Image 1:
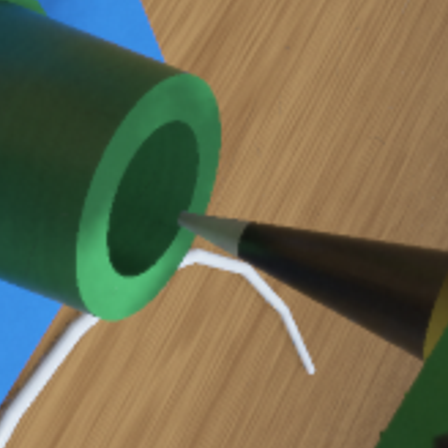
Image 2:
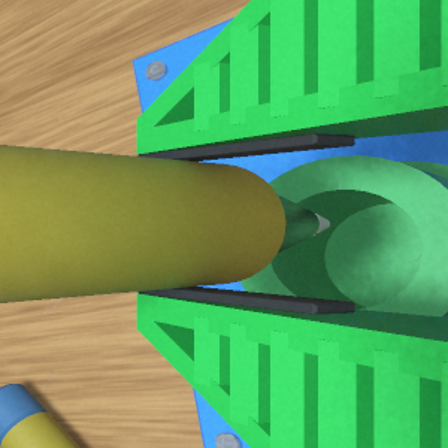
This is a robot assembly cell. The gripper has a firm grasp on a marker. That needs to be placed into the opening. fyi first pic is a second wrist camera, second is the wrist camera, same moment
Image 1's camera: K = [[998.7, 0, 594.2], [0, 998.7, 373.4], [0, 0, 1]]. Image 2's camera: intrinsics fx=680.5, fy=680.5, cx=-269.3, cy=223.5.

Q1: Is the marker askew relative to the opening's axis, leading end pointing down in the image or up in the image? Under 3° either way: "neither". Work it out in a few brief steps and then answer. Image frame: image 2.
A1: Leading end at (323, 223)
50 mm back along its center line: (129, 223)
If it were straight, that would be at (128, 185)
The difference has a component of 38.2 px down in the image
At about 9.0 px/mm, that's 38.2 / 9.0 = 4.2 mm
Its tail end leans asin(4.2 / 50) = 5° that way, so its leading end points up in the image
So: up
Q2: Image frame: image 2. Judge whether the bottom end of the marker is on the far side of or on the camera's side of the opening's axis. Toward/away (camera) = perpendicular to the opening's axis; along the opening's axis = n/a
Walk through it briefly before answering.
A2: Image 2: leading end at (323, 223), opening at (340, 249)
Image 1: leading end at (181, 218), opening at (155, 200)
Let g be the gap along the axis, d the offset away from image 2's camera, and s the offset downward in image 2
s ≈ -3.2 mm
In image 2 it looks 2.5 mm out along the axis: 0.33 g + 0.94 d + 0.03 s = 2.5
In image 1 it looks 3.1 mm out along the axis: 0.92 g + 0.29 d - 0.28 s = 3.1
Solving: g = 1.7 mm, d = 2.2 mm
So: far side
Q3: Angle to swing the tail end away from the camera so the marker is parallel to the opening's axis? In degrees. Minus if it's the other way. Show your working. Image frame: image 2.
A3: If it were straight, the marker would be seen about 20° from end-on
It's seen about 19° from end-on
Its tail end leans 20 - 19 = 1° towards the camera, so its leading end points away from the camera
So: 1
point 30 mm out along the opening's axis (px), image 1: (416, 302)
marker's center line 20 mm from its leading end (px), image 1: (349, 275)
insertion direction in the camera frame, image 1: [-0.93, -0.37, -0.03]
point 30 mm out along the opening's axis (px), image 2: (238, 232)
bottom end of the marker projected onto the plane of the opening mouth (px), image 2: (328, 225)
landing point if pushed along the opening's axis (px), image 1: (167, 212)
